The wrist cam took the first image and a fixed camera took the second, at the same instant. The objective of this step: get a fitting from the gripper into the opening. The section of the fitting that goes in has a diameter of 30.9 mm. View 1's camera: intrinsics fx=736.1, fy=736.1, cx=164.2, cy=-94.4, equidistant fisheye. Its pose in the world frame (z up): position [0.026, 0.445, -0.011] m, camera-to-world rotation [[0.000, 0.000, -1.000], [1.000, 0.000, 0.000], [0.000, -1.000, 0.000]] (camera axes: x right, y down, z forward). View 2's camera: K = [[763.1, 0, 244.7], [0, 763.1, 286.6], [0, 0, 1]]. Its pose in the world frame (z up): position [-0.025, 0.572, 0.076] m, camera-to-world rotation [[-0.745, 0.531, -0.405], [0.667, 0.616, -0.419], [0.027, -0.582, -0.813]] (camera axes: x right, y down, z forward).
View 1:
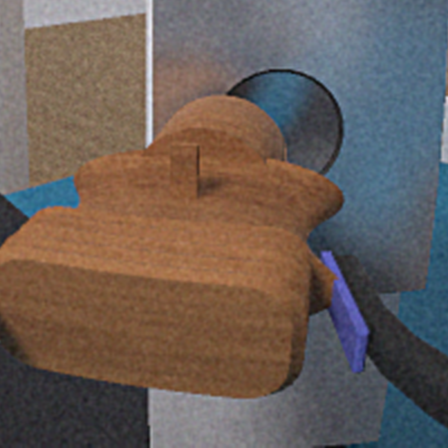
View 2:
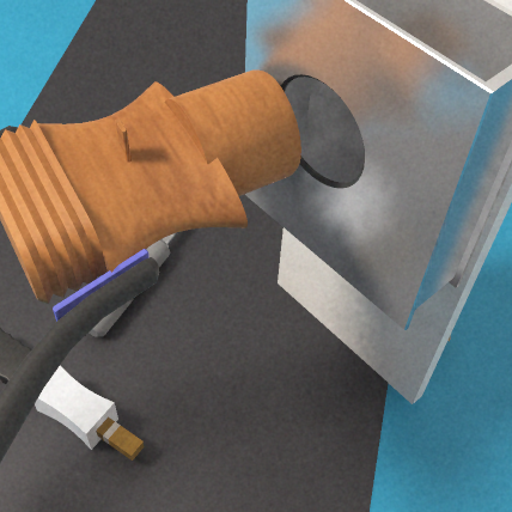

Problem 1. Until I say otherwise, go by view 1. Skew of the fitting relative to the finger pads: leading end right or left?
Right
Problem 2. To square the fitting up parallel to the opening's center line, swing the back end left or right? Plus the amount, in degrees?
13.1° right
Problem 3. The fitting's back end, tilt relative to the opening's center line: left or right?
Left
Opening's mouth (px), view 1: [277, 135]
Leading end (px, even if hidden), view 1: [223, 154]
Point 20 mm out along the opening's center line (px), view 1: [290, 162]
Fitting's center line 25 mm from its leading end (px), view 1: [203, 195]
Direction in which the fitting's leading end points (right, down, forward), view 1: [0.23, -0.02, 0.97]
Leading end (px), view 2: [274, 122]
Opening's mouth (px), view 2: [318, 133]
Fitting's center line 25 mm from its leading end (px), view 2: [193, 152]
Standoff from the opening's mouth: 3.6 mm
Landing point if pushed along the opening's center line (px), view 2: [283, 117]
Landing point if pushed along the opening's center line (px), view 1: [221, 149]
